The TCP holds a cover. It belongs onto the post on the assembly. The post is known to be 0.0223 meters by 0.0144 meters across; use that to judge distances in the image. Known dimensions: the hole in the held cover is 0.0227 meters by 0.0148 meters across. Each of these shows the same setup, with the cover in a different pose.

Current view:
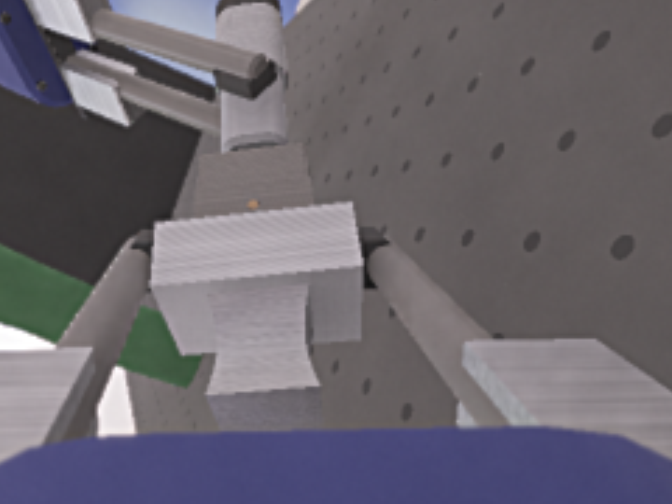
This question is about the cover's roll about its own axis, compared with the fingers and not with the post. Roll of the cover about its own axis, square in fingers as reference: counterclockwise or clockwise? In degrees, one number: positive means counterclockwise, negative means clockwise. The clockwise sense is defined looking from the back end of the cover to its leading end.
8
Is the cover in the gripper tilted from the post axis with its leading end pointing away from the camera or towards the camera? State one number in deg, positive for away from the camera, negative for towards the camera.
0
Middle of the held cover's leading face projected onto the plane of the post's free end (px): (255, 154)
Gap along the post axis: 10 mm

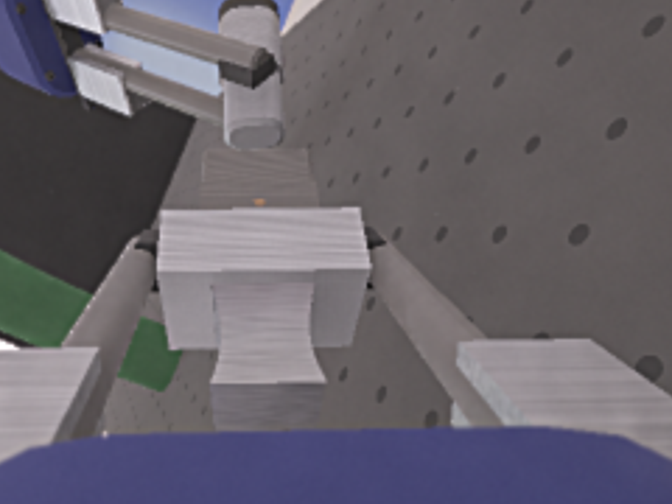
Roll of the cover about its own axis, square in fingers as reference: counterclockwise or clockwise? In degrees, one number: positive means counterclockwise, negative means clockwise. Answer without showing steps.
0
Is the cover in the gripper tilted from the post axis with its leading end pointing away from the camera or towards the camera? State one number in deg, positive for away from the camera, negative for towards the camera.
0
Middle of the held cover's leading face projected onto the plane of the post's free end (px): (253, 120)
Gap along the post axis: 29 mm

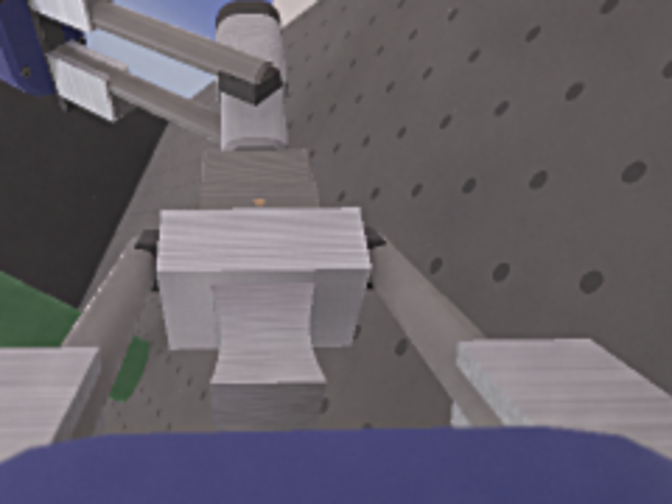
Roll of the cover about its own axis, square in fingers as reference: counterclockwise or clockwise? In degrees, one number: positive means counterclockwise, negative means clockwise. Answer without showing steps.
0
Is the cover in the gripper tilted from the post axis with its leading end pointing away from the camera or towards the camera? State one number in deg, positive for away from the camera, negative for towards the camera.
0
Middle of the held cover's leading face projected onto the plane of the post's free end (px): (254, 159)
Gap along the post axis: 9 mm
